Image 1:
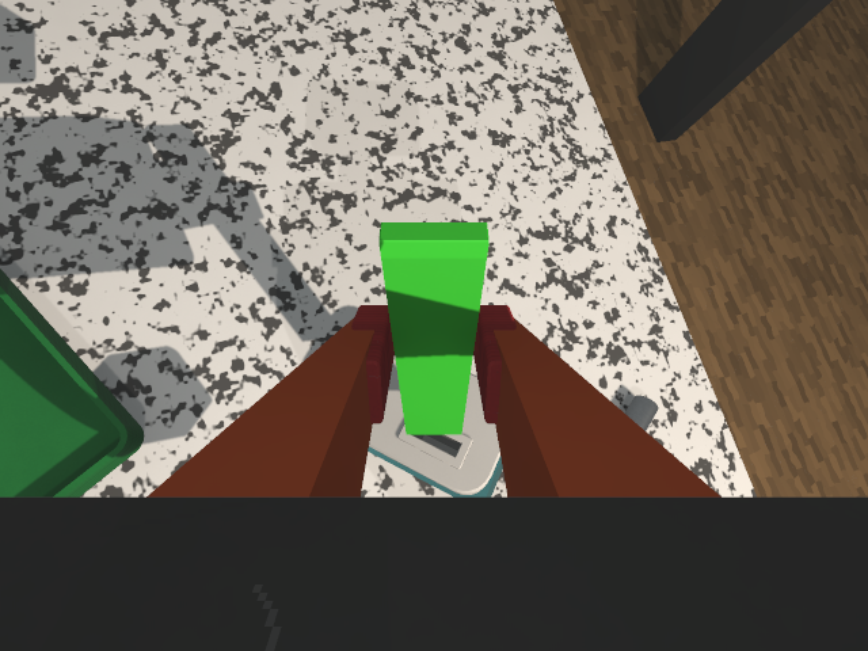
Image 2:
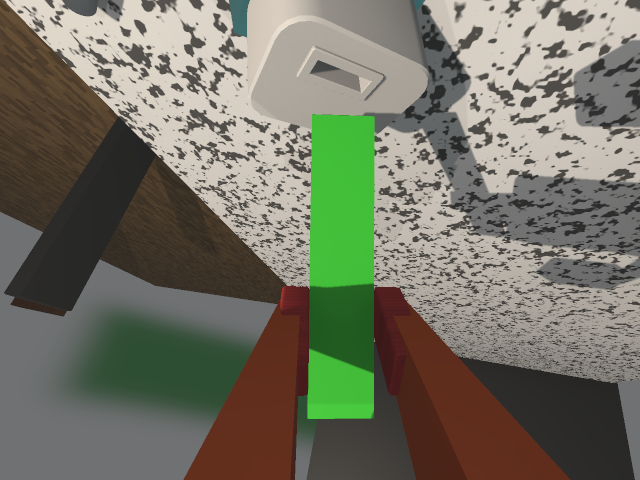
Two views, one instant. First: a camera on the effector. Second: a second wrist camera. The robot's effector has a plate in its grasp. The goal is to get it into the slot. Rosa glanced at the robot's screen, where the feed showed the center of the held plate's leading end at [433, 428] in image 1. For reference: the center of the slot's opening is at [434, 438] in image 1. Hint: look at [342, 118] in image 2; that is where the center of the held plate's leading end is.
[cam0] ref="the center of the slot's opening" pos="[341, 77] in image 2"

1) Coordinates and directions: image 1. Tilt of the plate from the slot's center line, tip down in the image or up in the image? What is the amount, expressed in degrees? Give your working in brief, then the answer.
Tip at [433, 428]
50 mm back along its center line: [433, 355]
If it were straight, that would be at [418, 396]
The difference has a component of 41.5 px up in the image
At about 3.73 px/mm, that's 41.5 / 3.73 = 11.1 mm
Its back end leans asin(11.1 / 50) = 13° that way, so its tip points down in the image
=> 13° down

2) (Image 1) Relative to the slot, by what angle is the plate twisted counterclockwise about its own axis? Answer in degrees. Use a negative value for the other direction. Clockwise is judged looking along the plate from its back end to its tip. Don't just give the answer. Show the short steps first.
Across its tip, its midline runs from [406, 428] to [461, 428]
Matched to the slot, that would run from [409, 416] to [458, 440]
So it's rolled about 27° counterclockwise
=> 27

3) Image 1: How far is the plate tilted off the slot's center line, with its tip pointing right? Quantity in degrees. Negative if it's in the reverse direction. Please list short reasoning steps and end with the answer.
Tip at [433, 428]
50 mm back along its center line: [433, 355]
If it were straight, that would be at [418, 396]
The difference has a component of 14.8 px right
At about 3.83 px/mm, that's 14.8 / 3.83 = 3.9 mm
Its back end leans asin(3.9 / 50) = 4° that way, so its tip points left
=> -4

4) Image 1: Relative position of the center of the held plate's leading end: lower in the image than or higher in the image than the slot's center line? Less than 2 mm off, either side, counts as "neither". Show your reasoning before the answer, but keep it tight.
Tip at [433, 428], slot at [434, 438]
Gap along the axis ≈ 14.7 mm
Pushed straight in, it lands at [436, 434]
Its miss has a component of 4.0 px up in the image
Scale that way ≈ 2.6 px/mm
Offset = 4.0 / 2.6 = 1.5 mm
=> neither
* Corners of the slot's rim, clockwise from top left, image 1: [415, 420], [461, 443], [455, 457], [408, 433]
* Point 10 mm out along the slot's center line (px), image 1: [432, 434]
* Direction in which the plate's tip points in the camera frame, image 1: [0.00, 0.58, 0.81]
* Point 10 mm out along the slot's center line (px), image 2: [344, 102]
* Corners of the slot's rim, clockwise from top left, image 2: [318, 60], [370, 81], [360, 92], [310, 74]
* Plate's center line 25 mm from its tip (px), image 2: [341, 194]
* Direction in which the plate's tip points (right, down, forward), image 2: [0.01, -1.00, 0.06]
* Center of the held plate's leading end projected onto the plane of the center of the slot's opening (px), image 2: [338, 81]
